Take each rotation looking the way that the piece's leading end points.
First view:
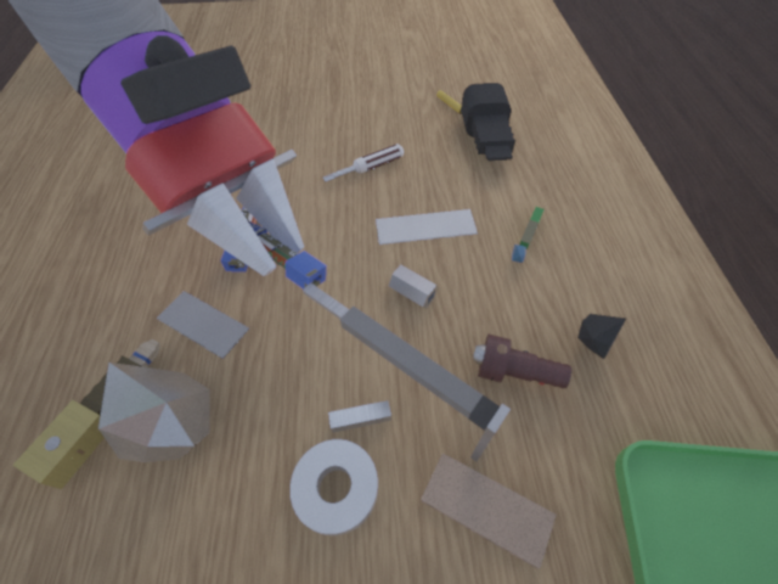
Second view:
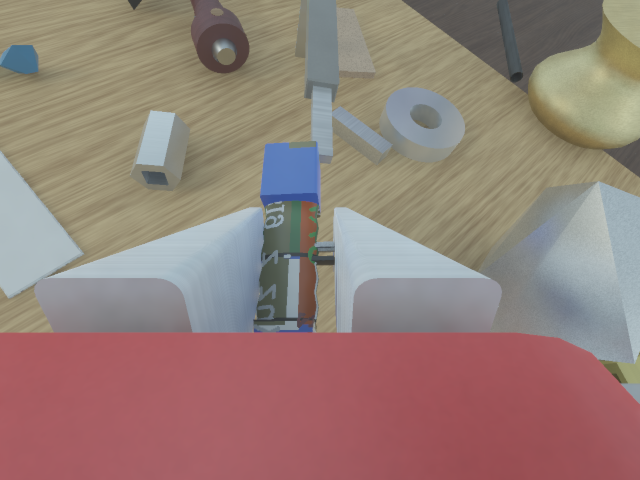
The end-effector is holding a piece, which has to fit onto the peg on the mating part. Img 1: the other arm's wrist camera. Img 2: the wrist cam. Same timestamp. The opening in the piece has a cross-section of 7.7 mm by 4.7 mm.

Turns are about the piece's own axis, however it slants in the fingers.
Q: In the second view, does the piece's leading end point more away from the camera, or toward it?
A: Away
